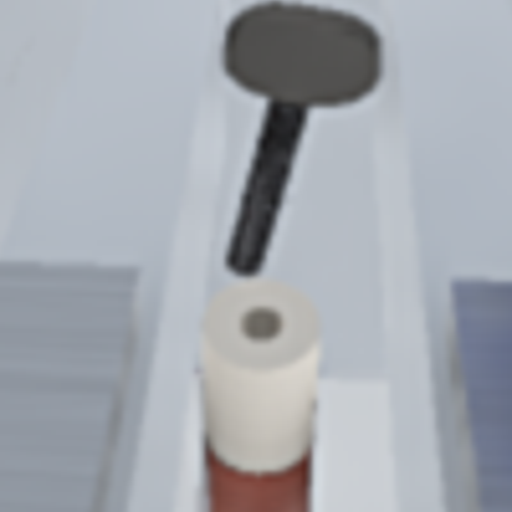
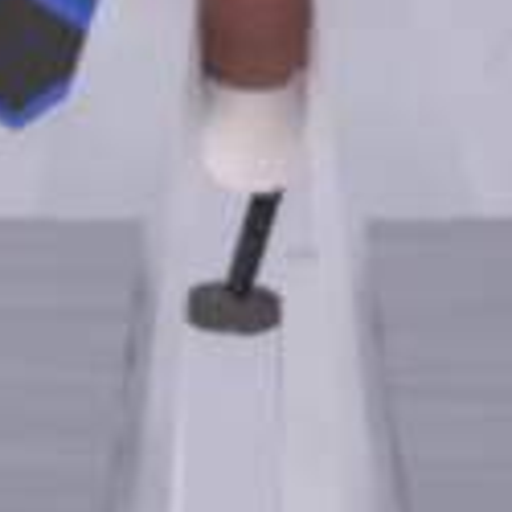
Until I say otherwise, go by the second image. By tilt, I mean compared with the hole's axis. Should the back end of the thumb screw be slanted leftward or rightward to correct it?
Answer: It should be slanted rightward.
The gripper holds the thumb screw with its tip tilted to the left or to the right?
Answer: The tip is tilted to the right.
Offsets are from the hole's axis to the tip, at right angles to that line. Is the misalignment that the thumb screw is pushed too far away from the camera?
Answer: Yes
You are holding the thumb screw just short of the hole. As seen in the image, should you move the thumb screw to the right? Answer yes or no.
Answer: No
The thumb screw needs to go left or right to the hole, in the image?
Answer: Left
